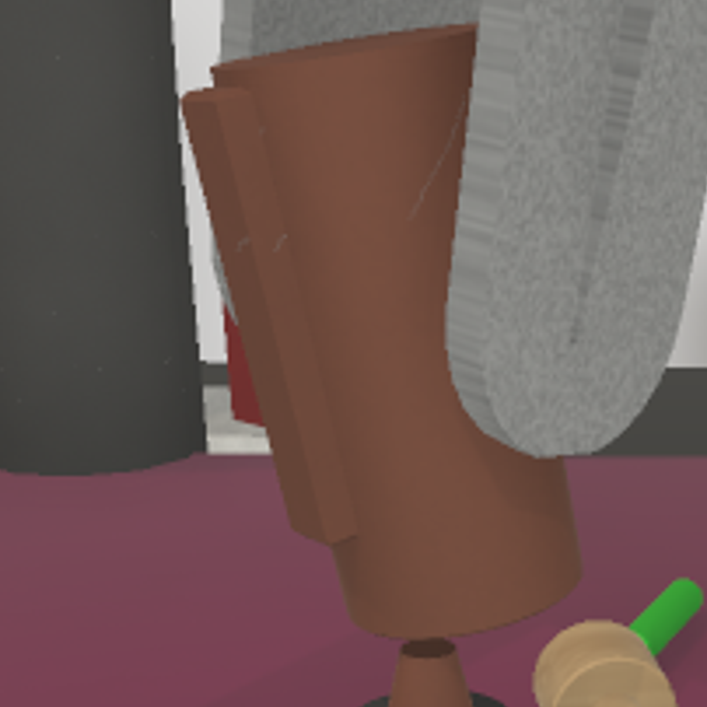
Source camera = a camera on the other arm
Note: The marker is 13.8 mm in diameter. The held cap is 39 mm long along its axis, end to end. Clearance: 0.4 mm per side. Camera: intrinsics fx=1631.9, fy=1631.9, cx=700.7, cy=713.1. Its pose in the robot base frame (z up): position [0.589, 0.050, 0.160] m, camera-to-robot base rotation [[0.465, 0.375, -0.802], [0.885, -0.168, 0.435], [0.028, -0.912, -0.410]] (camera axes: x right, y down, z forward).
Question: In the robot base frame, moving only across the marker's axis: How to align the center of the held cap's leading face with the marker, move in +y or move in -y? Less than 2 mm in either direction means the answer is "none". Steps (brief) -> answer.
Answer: Move right ≈ -3.1 mm, along [0.32, 0.95, 0.00]
Move away from the camera ≈ -5.4 mm, along [-0.95, 0.32, 0.00]
y: -3.1 × 0.95 + -5.4 × 0.32 = -4.7 mm
So: -y

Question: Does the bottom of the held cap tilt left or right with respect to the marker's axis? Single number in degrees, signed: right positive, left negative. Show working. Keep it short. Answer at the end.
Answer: Bottom at x=466, y=590
30 mm back along its center line: x=380, y=190
If it were straight, that would be at x=453, y=184
The difference has a component of 73.1 px left
At about 14.65 px/mm, that's 73.1 / 14.65 = 5.0 mm
Its rear end leans asin(5.0 / 30) = 10° that way, so its bottom points right
So: +10

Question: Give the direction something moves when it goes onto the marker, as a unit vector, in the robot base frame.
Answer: [0.00, 0.00, -1.00]

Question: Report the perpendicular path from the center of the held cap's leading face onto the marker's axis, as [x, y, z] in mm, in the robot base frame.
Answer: [4.1, -4.6, 0.0]

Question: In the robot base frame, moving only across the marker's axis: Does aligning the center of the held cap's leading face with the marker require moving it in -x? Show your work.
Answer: Move right ≈ -3.1 mm, along [0.32, 0.95, 0.00]
Move away from the camera ≈ -5.4 mm, along [-0.95, 0.32, 0.00]
x: -3.1 × 0.32 + -5.4 × -0.95 = 4.1 mm
So: no

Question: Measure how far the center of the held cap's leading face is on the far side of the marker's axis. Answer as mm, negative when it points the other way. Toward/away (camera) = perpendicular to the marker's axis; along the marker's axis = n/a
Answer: +5.4

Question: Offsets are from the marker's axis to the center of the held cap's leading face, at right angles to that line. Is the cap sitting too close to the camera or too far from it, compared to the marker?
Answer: Too far

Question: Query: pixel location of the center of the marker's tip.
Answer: x=428, y=648

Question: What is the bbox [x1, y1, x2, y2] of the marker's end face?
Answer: [399, 638, 456, 658]

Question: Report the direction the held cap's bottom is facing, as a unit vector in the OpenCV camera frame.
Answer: [0.13, 0.88, 0.45]

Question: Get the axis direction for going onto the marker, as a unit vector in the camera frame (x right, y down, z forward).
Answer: [-0.03, 0.91, 0.41]
